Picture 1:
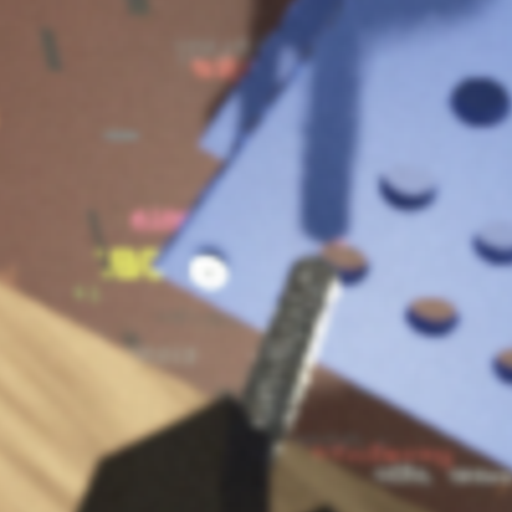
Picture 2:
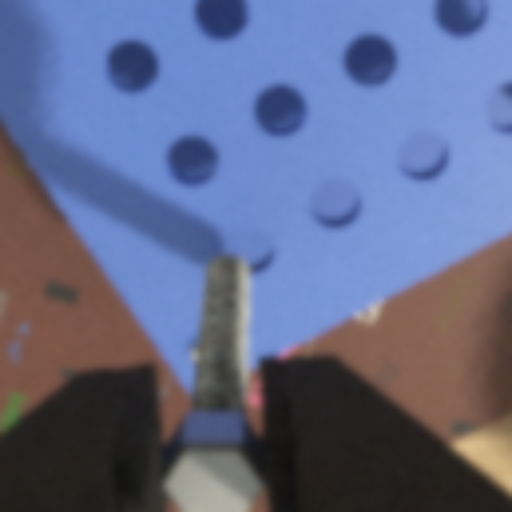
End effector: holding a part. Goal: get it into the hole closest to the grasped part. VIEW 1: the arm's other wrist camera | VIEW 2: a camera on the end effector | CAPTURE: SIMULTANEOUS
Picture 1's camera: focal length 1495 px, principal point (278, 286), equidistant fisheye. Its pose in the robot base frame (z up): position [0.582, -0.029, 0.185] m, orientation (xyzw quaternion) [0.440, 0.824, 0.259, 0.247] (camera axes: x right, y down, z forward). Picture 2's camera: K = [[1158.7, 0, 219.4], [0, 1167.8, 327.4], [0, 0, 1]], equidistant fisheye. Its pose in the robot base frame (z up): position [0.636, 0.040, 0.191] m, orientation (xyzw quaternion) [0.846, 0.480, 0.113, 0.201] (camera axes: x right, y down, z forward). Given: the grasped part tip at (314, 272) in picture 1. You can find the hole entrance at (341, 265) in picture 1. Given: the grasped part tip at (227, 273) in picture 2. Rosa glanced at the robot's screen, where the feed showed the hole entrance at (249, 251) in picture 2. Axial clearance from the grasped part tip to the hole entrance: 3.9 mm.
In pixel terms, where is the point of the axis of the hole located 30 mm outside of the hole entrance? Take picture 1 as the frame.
(298, 451)
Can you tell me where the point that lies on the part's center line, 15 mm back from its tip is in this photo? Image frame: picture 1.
(282, 360)
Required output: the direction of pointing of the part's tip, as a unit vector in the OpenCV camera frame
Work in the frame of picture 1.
[0.25, -0.63, 0.73]
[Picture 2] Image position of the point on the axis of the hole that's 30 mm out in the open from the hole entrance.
(255, 361)
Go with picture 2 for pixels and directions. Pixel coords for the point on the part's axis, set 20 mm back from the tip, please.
(222, 355)
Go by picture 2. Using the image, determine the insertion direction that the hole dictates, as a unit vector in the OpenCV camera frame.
[0.00, -0.45, 0.89]
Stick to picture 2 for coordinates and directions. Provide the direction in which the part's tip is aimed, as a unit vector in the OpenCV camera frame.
[0.04, -0.50, 0.86]
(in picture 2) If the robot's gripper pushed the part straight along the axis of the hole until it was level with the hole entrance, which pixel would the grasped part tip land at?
(227, 260)
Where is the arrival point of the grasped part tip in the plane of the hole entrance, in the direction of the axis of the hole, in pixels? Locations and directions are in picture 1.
(320, 251)
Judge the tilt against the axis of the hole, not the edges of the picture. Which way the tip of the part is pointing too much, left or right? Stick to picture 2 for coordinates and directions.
It points too much to the right.
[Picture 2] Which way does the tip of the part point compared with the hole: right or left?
Right
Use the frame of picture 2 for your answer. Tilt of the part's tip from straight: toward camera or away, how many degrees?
Toward, 3°
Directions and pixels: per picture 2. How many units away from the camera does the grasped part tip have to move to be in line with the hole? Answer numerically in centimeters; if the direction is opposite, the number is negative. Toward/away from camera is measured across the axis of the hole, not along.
-0.1
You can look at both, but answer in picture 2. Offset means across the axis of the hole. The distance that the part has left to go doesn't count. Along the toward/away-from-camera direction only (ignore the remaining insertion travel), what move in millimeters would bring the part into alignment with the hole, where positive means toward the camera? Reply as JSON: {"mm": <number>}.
{"mm": 1}
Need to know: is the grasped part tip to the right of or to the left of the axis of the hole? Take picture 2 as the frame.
left
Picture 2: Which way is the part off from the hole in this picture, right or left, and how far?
Left, 3 mm
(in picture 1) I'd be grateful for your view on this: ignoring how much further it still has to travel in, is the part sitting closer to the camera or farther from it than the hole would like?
closer
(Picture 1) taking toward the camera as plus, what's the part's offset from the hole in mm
+1 mm
